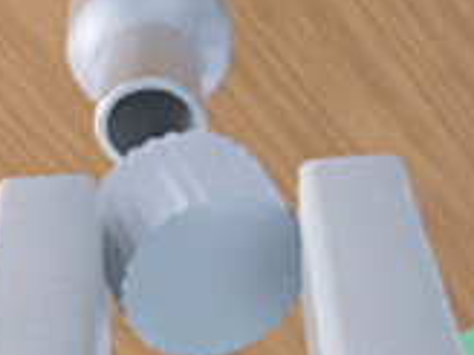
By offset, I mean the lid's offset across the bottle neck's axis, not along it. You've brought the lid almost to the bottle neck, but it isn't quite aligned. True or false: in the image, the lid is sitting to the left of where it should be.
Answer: False
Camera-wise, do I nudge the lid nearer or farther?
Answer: nearer
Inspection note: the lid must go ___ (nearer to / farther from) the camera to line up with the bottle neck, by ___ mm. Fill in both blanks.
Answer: Nearer to, 2 mm
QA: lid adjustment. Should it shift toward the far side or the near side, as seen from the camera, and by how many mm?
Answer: Near side, 2 mm
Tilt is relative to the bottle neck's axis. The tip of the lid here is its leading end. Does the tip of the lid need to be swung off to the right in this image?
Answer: Yes.
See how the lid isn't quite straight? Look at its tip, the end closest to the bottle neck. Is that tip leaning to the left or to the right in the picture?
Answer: Left
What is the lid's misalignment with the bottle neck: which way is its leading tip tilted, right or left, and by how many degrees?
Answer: Left, 17.1 degrees
